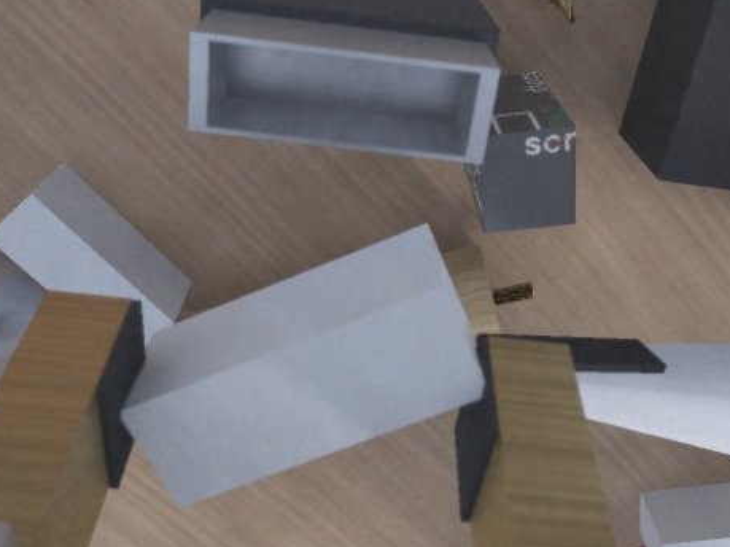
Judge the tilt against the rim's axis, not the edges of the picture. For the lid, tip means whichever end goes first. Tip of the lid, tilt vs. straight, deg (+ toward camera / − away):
-3.4°
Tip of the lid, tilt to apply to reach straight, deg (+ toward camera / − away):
3.4°
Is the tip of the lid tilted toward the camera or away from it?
away
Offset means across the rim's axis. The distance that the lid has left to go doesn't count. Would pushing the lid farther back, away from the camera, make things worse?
Yes
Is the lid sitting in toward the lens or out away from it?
out
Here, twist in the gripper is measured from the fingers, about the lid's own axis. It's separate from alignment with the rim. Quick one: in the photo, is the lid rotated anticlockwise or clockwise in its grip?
It's rotated anticlockwise in its grip.
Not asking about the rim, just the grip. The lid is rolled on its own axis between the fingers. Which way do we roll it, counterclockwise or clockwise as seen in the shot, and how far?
Clockwise, 29.6°
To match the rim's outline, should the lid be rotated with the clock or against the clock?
with
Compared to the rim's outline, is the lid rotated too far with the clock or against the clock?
against
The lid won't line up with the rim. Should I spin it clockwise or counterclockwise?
Spin it 29.6° clockwise.
